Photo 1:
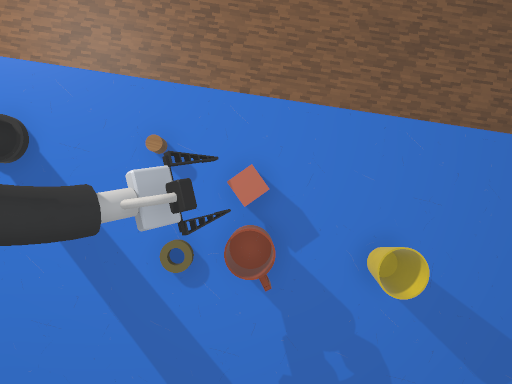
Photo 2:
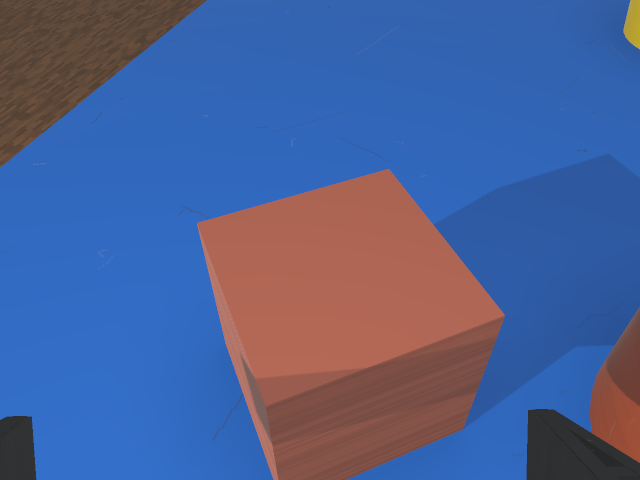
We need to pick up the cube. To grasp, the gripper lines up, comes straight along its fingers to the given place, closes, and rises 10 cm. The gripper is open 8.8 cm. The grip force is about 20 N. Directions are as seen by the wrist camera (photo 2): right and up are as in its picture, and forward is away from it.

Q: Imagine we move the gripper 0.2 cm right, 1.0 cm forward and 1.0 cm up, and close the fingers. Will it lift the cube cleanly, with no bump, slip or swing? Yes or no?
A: No
